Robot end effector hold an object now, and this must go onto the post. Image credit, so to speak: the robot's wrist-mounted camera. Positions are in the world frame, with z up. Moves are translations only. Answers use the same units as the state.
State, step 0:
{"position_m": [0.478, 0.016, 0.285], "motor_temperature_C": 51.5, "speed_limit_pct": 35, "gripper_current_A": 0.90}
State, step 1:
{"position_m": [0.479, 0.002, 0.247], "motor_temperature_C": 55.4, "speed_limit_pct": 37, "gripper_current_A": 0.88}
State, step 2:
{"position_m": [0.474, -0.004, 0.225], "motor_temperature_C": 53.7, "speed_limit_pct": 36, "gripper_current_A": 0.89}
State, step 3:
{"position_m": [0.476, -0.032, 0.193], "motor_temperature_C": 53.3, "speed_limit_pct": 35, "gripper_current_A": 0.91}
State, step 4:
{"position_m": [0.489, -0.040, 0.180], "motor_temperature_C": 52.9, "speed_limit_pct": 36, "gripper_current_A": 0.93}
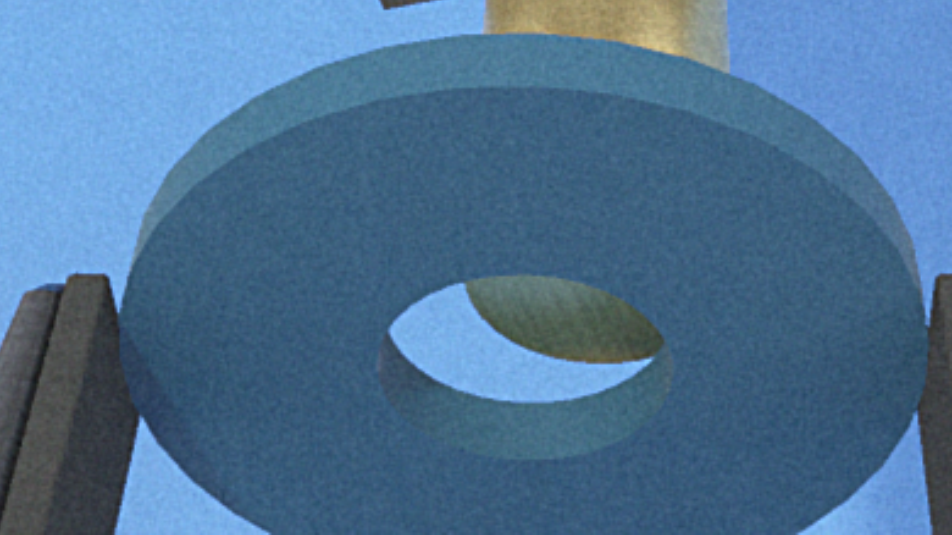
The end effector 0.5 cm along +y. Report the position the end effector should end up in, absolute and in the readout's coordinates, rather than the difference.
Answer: [0.489, -0.035, 0.180]
